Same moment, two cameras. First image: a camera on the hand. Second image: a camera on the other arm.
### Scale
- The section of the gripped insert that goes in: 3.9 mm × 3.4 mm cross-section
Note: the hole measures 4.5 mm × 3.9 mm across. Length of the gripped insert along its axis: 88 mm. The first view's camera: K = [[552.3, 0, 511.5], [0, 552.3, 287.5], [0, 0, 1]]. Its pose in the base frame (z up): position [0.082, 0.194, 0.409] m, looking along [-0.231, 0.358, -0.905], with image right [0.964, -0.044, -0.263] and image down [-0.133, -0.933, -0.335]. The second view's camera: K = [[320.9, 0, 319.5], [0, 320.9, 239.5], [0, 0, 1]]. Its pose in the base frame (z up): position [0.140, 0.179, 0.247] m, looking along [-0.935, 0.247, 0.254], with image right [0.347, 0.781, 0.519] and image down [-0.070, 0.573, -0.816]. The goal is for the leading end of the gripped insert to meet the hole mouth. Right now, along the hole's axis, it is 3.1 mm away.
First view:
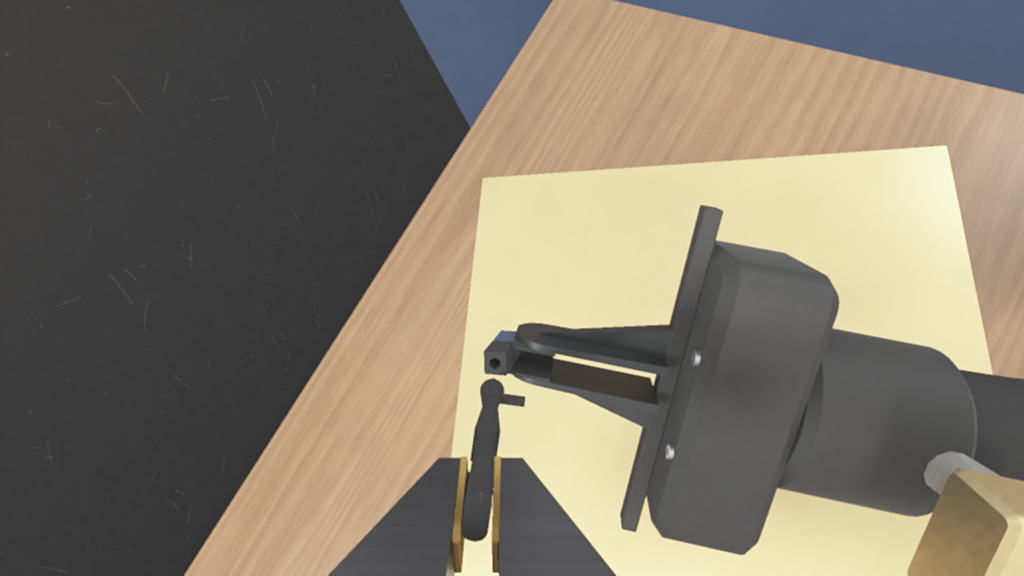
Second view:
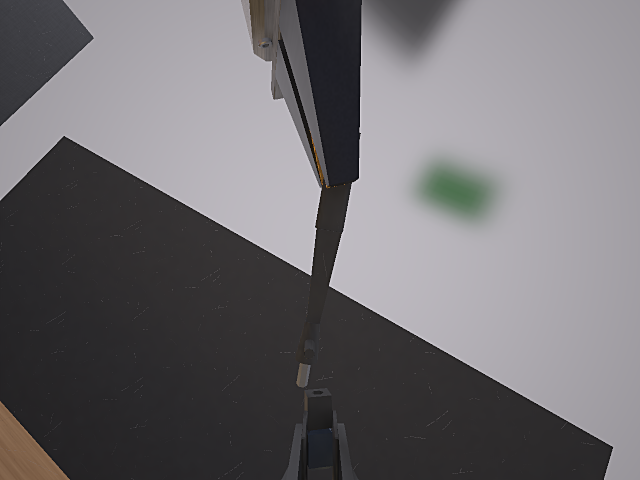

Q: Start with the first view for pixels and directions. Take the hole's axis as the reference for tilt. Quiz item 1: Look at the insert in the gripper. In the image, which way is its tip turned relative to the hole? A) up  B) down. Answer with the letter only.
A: B
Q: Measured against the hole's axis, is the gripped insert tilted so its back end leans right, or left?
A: right
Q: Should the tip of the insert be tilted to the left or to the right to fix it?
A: The tip should be tilted to the right.
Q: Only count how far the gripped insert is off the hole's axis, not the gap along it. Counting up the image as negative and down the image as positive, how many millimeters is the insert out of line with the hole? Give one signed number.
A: +5.7 mm
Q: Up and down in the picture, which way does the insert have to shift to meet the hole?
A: Up
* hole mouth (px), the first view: [494, 363]
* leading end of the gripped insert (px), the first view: [493, 382]
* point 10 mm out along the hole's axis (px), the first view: [486, 375]
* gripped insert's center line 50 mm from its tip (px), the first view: [486, 437]
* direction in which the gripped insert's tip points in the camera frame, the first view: [0.00, -0.10, 0.99]
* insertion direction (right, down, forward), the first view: [0.25, -0.25, 0.94]
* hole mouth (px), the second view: [317, 392]
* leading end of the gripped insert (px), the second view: [301, 384]
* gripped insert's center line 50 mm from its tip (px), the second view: [326, 246]
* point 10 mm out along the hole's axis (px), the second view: [316, 363]
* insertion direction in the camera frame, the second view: [0.02, 0.99, -0.13]
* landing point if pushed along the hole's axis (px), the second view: [301, 394]
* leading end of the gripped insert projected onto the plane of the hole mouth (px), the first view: [495, 378]
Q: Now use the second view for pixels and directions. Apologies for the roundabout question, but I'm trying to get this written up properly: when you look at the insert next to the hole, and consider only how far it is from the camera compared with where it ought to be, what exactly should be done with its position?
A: Move it farther from the camera
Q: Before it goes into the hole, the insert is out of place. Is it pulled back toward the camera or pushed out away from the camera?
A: Pulled back
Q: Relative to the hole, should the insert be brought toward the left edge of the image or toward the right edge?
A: It should be brought toward the right edge.
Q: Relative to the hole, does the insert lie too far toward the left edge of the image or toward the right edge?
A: It lies too far toward the left edge.
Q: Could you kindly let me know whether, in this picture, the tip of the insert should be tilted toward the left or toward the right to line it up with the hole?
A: The tip should be tilted toward the right.
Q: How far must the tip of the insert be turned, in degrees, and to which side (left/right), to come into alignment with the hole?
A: 11 degrees, right
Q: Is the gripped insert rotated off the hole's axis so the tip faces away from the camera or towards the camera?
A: away
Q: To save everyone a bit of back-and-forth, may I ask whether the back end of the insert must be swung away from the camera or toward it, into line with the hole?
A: Away
